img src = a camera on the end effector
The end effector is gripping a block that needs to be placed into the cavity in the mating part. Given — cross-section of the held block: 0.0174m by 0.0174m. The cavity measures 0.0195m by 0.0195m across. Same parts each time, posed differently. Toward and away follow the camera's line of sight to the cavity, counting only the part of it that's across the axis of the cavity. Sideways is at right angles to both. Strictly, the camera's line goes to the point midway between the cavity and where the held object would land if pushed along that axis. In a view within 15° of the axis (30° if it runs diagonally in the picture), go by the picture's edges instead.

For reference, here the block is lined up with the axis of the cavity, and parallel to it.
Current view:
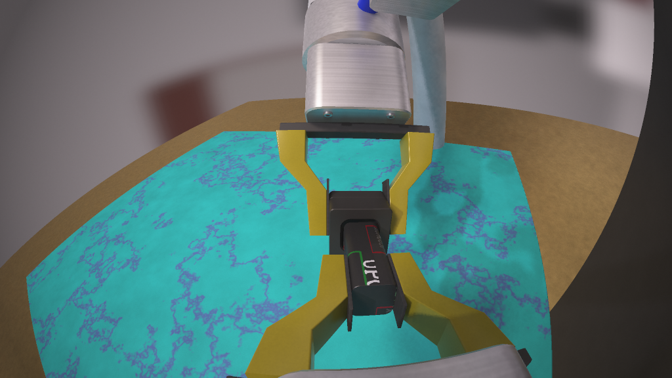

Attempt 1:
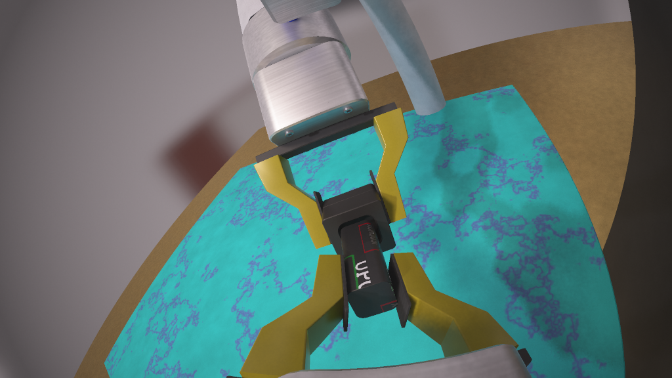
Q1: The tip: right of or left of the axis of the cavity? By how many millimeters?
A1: left, 0.6 mm
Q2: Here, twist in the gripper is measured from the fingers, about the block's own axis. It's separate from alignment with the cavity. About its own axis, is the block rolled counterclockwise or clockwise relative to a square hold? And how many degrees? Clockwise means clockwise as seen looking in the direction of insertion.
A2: counterclockwise, 22°
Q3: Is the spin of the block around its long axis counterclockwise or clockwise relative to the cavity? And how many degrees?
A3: 0°
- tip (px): (359, 236)
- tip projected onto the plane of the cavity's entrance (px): (359, 235)

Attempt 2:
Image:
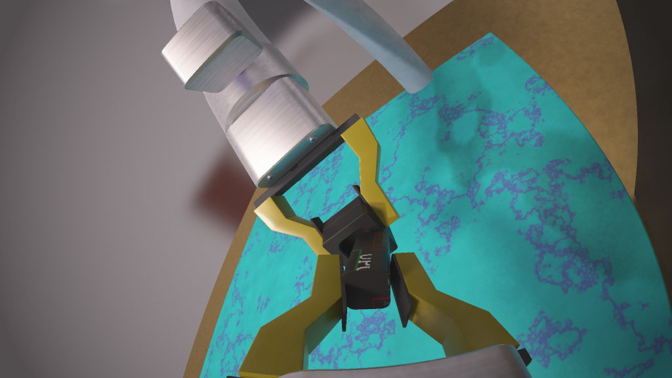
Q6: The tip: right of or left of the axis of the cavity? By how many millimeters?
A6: right, 6.8 mm
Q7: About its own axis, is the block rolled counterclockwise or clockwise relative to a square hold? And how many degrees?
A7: counterclockwise, 8°
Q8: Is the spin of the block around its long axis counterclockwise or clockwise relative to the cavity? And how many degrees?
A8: clockwise, 32°
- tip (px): (373, 247)
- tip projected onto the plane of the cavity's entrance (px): (371, 240)

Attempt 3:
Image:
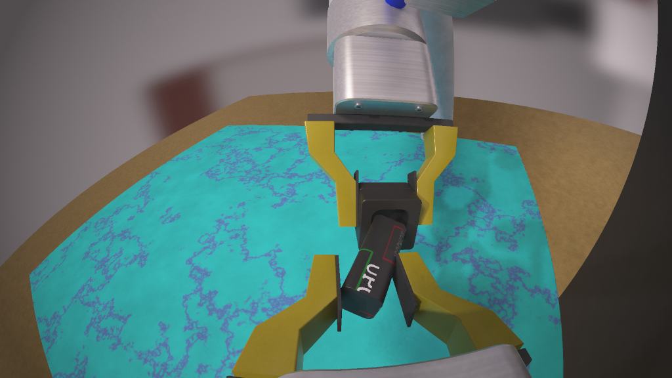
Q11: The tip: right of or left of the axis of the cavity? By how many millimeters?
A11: left, 2.3 mm
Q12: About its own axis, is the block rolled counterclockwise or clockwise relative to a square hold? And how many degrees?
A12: clockwise, 12°
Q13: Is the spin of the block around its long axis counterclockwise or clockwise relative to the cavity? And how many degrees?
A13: clockwise, 14°
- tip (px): (386, 231)
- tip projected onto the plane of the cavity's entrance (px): (385, 226)

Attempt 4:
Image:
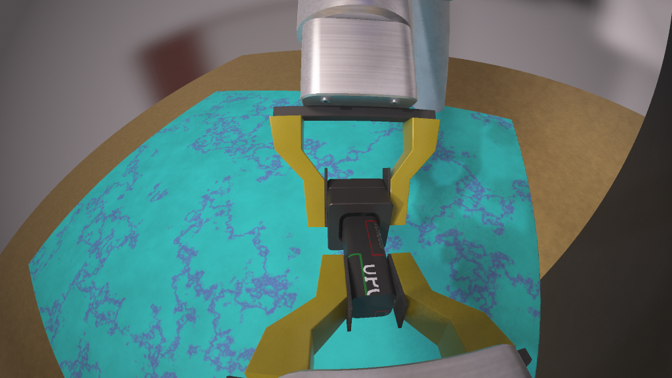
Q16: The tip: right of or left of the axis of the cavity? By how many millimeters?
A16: left, 0.1 mm
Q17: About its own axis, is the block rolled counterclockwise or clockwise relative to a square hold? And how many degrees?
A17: 0°
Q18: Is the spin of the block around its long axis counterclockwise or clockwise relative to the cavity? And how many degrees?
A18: 0°
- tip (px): (359, 229)
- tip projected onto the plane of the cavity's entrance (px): (359, 228)

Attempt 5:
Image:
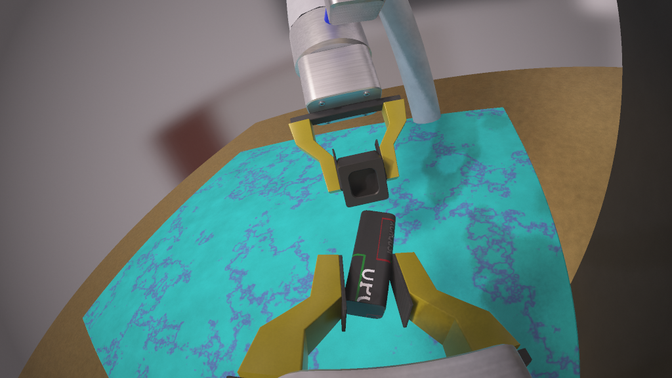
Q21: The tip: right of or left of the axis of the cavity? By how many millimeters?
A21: left, 0.6 mm
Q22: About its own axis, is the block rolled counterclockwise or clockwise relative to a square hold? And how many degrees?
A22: counterclockwise, 3°
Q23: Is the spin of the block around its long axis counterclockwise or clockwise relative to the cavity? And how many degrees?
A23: clockwise, 13°
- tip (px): (377, 222)
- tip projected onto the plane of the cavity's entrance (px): (363, 183)

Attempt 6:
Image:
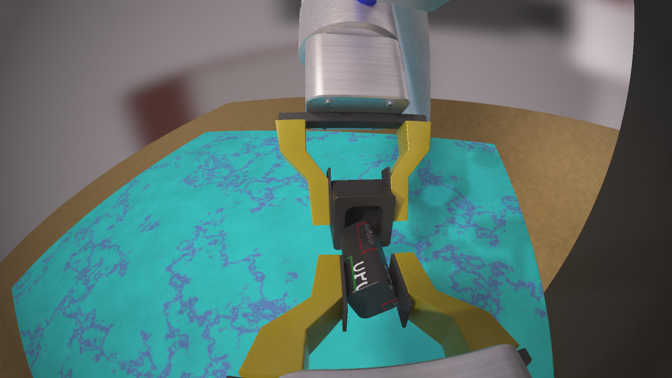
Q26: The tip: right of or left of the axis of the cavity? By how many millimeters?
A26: left, 4.4 mm
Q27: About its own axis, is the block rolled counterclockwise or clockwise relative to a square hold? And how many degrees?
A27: counterclockwise, 29°
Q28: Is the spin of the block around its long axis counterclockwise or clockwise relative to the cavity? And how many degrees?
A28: counterclockwise, 29°
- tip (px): (359, 236)
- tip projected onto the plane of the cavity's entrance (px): (359, 233)
